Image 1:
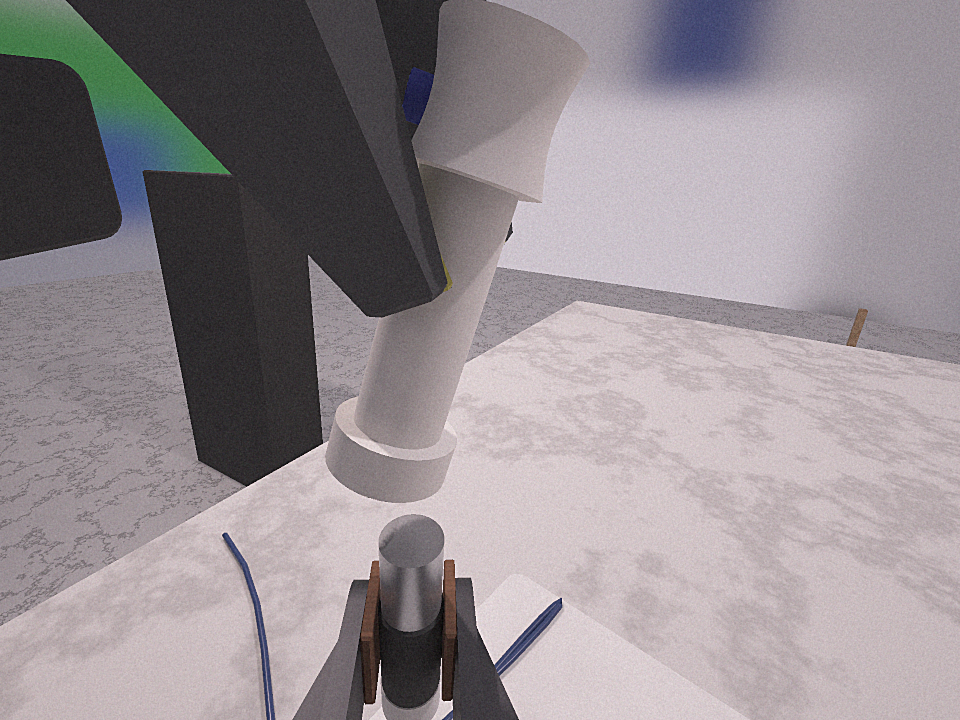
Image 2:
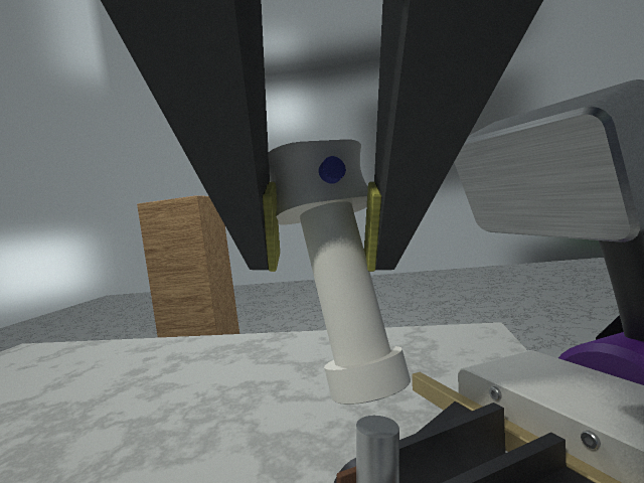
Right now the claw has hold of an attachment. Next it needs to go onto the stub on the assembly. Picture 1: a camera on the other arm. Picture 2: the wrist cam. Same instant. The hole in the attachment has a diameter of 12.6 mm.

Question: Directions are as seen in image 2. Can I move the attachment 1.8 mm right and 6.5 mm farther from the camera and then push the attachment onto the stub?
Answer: Not yet. Tilt the attachment's back end 15° right and 8° closer to the camera, pivoting on its leading end. Then make that move, and push it straight on.
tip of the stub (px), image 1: [411, 539]
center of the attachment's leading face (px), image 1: [386, 464]
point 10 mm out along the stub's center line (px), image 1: [411, 498]
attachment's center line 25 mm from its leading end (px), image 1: [425, 331]
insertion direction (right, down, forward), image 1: [-0.07, 0.88, 0.47]
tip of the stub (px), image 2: [377, 426]
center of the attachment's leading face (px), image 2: [370, 389]
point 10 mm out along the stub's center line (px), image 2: [377, 389]
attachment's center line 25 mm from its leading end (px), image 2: [346, 293]
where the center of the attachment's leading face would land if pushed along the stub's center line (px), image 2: [370, 439]
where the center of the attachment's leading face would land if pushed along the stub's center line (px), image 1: [387, 518]
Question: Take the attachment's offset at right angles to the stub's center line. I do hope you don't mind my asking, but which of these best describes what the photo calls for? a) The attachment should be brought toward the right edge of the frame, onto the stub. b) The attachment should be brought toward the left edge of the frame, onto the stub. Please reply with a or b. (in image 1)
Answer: a
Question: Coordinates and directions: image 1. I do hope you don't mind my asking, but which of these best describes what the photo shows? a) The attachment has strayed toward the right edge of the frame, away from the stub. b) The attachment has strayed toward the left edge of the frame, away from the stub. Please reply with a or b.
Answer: b
